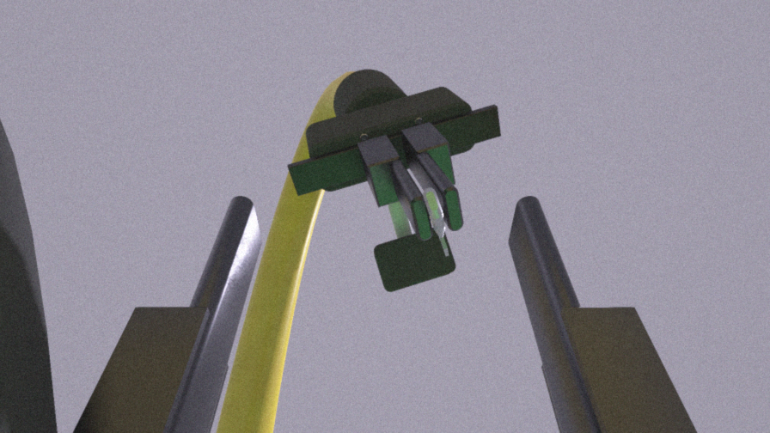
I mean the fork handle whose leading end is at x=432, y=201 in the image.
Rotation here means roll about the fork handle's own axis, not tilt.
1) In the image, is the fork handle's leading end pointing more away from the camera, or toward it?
Toward
